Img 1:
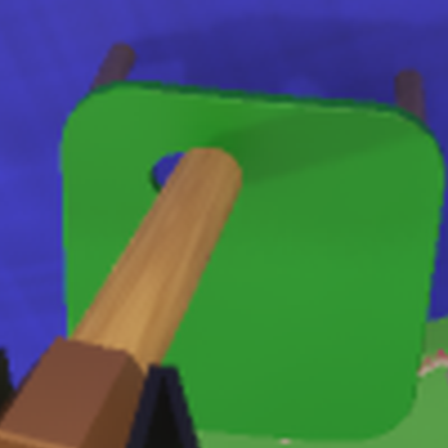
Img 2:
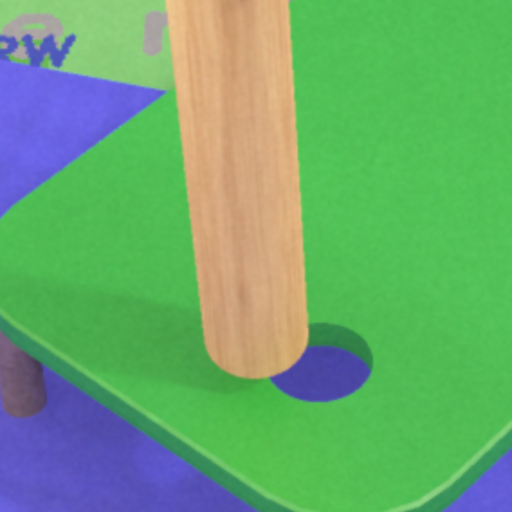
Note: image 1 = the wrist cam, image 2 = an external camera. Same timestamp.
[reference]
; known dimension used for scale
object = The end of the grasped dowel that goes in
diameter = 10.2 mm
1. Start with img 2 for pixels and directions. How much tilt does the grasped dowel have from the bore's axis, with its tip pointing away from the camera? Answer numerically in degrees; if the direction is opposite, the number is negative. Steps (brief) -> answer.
If it were straight, the grasped dowel would be seen about 43° from end-on
It's seen about 35° from end-on
Its tail end leans 43 - 35 = 8° toward the camera, so its tip points away from the camera
Answer: 8
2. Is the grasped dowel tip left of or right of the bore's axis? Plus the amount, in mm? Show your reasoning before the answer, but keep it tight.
Tip at [256, 339], bore at [319, 361]
Gap along the axis ≈ 3.5 mm
Pushed straight in, it lands at [258, 364]
Its miss has a component of 61.2 px left
Scale that way ≈ 10.09 px/mm
Offset = 61.2 / 10.09 = 6.1 mm
Answer: Left, 6.1 mm
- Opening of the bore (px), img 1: [184, 181]
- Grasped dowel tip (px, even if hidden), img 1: [210, 174]
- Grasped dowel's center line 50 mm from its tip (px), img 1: [118, 346]
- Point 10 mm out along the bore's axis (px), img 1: [174, 215]
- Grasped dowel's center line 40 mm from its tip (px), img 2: [233, 73]
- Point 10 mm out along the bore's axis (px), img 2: [316, 291]
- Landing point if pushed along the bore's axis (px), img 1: [213, 162]
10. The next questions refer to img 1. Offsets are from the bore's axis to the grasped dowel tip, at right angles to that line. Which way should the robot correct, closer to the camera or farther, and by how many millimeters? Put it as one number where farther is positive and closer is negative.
+4.9 mm
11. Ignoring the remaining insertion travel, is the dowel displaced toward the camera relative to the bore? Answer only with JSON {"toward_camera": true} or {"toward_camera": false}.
{"toward_camera": true}
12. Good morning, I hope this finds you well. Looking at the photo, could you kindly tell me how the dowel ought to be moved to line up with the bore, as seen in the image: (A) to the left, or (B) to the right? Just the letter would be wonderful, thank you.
A
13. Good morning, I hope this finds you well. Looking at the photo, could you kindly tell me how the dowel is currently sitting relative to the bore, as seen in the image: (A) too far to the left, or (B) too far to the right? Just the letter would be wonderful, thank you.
B
